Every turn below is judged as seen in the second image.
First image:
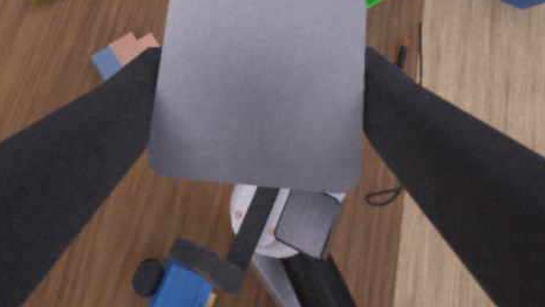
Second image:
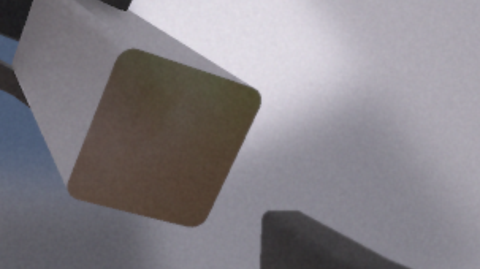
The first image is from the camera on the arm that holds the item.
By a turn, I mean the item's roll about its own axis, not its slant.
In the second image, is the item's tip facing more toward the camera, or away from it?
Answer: Toward
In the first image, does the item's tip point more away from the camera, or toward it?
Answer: Away
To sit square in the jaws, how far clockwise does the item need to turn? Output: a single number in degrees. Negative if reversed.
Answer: 5
